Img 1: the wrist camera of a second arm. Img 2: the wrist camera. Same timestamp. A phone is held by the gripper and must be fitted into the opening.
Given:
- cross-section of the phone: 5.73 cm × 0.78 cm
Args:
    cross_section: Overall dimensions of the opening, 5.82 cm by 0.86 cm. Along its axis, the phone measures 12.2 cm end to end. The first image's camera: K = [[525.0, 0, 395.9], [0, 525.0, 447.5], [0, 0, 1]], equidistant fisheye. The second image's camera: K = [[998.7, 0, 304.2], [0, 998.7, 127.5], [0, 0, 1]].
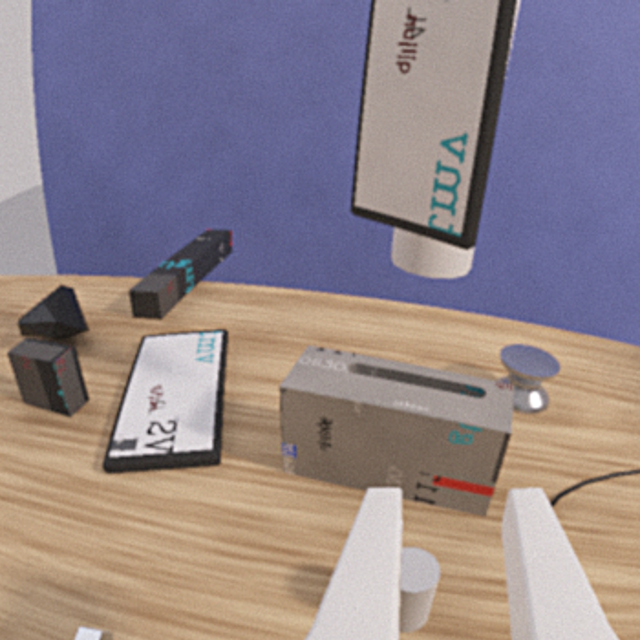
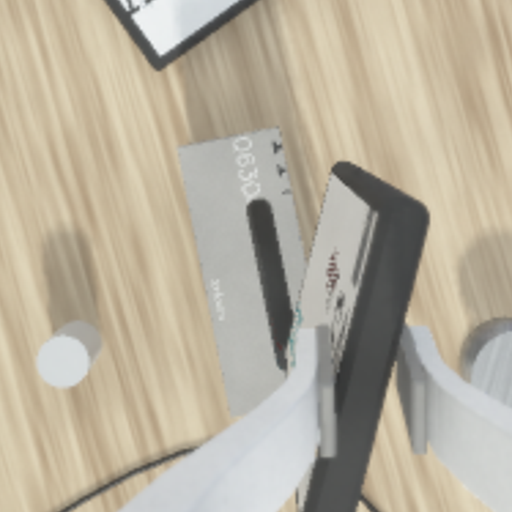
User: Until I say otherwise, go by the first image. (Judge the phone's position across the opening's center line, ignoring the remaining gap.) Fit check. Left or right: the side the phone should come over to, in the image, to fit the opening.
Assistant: Right
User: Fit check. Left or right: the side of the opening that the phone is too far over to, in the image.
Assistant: Left
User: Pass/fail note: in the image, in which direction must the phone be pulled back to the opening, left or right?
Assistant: Right
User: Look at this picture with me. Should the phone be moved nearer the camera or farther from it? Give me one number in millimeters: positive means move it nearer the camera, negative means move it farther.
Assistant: +18 mm
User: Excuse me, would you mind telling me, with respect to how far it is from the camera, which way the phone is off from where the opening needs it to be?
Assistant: Too far from the camera
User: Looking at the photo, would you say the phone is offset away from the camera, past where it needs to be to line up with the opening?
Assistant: Yes
